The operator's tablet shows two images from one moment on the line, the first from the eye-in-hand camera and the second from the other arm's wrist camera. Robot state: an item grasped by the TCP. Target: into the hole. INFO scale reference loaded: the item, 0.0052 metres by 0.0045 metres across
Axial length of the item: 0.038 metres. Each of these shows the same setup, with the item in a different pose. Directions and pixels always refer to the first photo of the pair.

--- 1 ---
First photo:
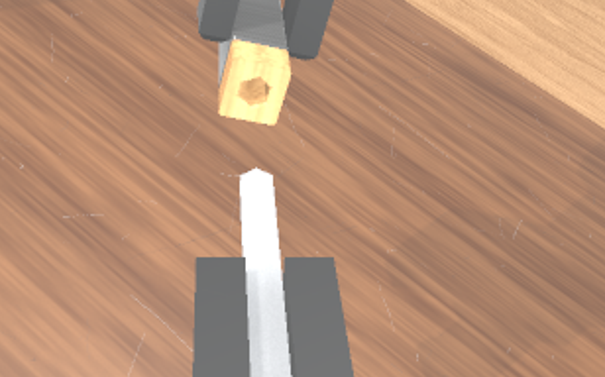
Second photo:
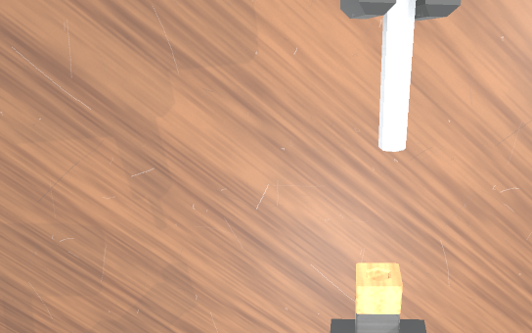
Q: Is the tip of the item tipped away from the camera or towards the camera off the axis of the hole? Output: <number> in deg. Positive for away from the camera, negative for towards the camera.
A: 0
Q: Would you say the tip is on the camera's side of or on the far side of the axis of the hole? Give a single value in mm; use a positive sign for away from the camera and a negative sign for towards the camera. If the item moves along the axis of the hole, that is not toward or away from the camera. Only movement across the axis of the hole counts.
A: -2
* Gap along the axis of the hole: 28 mm

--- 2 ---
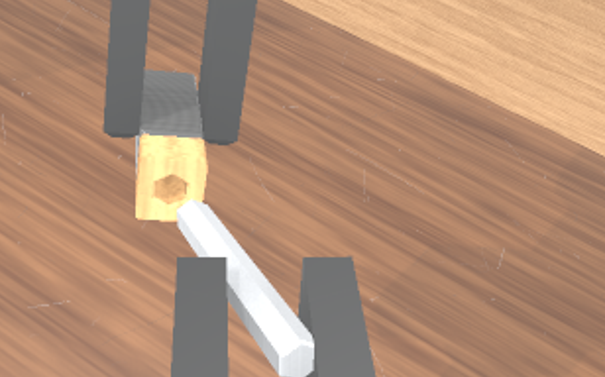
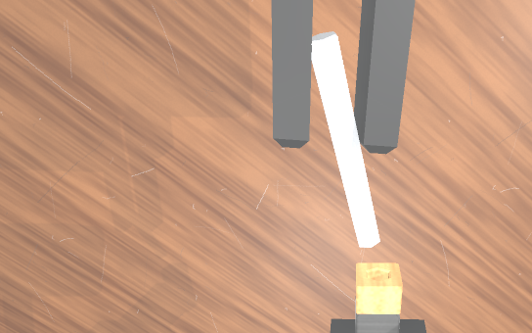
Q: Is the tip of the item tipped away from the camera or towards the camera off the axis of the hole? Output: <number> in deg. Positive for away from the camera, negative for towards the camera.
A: 10
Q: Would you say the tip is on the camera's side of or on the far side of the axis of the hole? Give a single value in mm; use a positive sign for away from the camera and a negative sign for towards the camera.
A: -2
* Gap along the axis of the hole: 9 mm

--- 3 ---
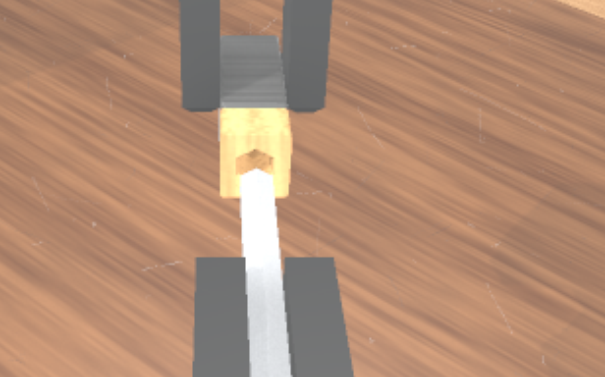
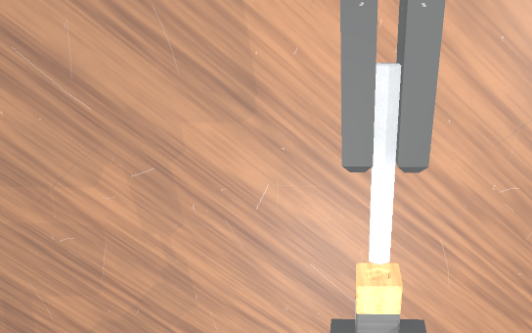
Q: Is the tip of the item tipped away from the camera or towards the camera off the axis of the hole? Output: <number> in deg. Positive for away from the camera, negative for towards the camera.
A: 0
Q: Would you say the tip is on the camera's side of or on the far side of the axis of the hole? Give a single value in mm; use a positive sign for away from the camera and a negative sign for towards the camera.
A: 0
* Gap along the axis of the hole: 4 mm

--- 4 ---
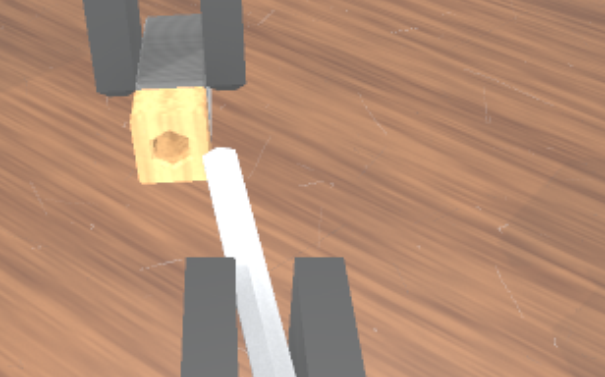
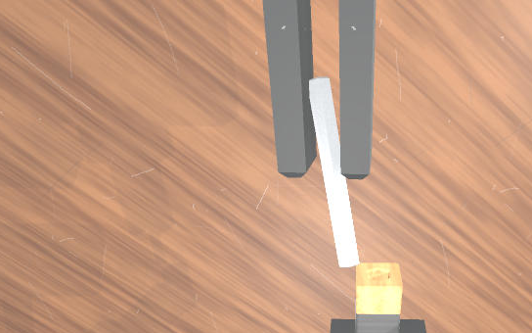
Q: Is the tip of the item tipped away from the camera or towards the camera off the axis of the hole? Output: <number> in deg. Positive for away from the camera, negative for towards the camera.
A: -15
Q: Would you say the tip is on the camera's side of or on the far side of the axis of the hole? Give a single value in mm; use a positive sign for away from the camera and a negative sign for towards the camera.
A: -1
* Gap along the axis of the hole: 2 mm
